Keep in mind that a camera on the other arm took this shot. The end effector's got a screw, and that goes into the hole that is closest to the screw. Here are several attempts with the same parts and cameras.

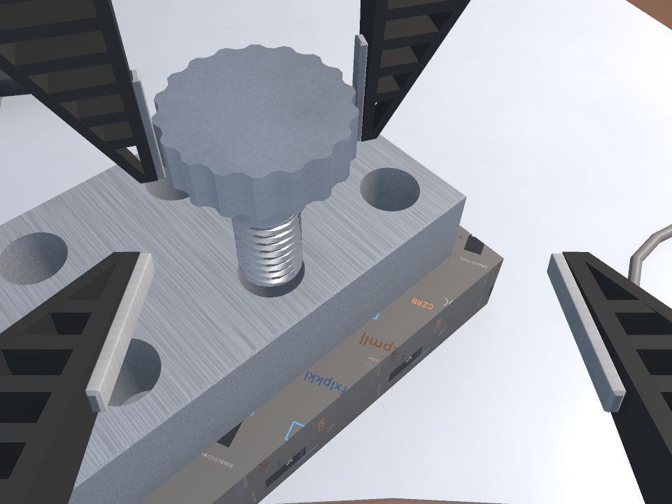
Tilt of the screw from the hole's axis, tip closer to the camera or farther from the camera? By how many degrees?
0.0°
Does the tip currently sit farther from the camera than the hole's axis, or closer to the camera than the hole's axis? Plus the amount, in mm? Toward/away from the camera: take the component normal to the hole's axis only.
0.0 mm
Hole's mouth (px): [271, 269]
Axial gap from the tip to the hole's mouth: 3.9 mm

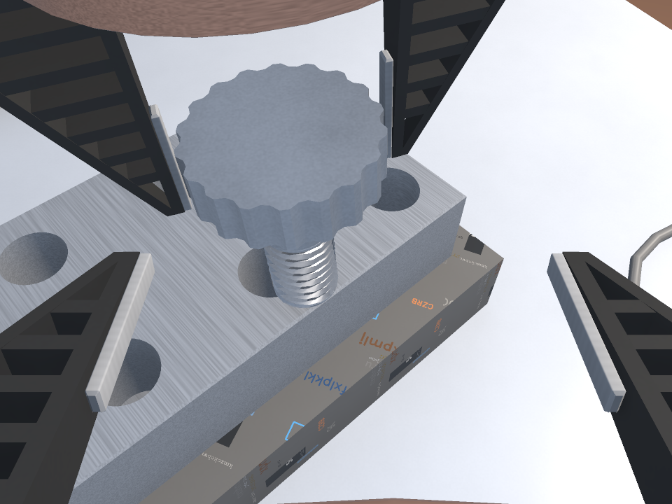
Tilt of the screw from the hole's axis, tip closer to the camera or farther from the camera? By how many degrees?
Farther, 0.8°
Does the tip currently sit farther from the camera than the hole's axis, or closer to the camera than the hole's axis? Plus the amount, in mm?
Closer, 8.6 mm
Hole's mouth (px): [271, 269]
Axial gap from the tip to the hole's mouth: 4.4 mm

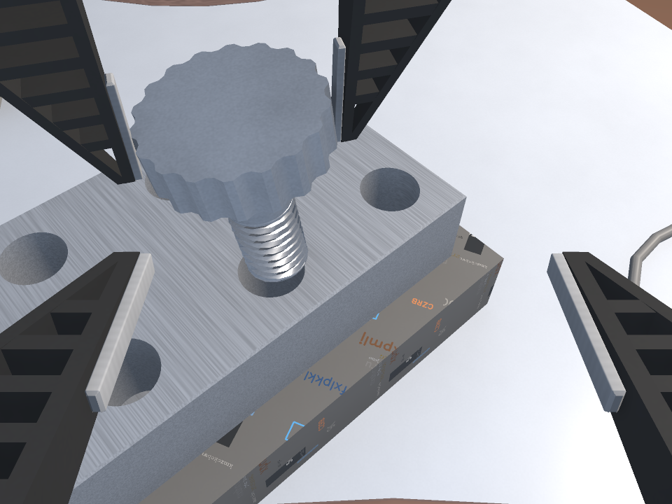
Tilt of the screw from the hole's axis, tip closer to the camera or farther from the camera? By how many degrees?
Farther, 0.9°
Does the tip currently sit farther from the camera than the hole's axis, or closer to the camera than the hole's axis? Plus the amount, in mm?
Farther, 1.7 mm
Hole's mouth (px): [271, 269]
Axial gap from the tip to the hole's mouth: 3.9 mm

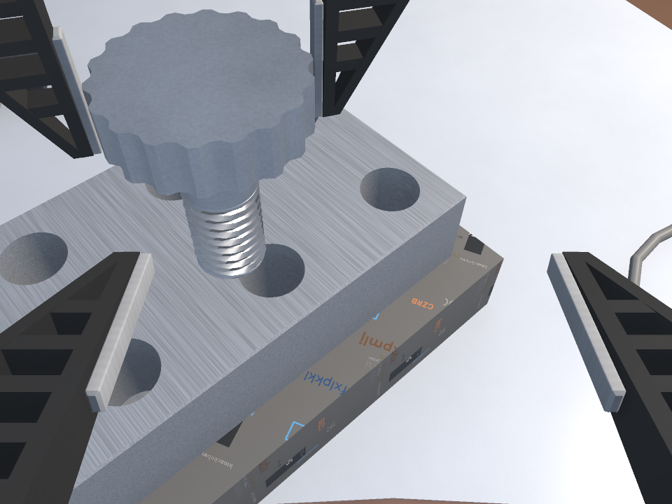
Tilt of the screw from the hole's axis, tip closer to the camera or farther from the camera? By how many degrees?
Closer, 0.9°
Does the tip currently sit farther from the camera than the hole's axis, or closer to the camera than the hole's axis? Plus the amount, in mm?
Closer, 5.8 mm
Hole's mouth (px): [271, 269]
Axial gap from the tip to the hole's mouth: 18.0 mm

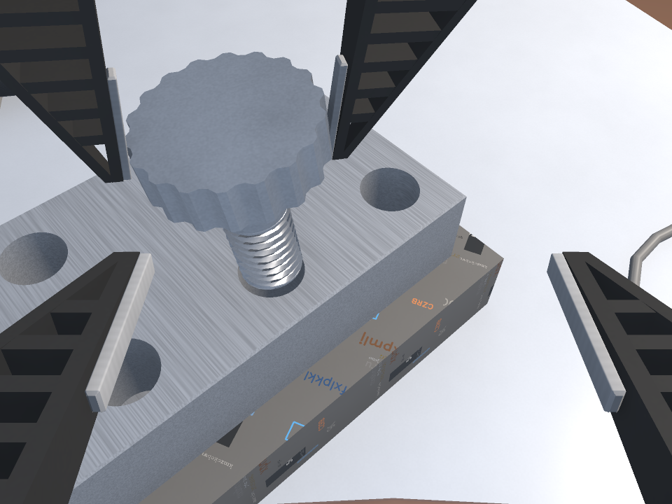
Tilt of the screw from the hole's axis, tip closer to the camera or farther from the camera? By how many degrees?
Farther, 1.1°
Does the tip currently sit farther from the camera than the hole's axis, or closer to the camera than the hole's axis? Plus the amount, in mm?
Farther, 0.1 mm
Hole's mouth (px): [271, 269]
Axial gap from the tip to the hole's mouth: 2.6 mm
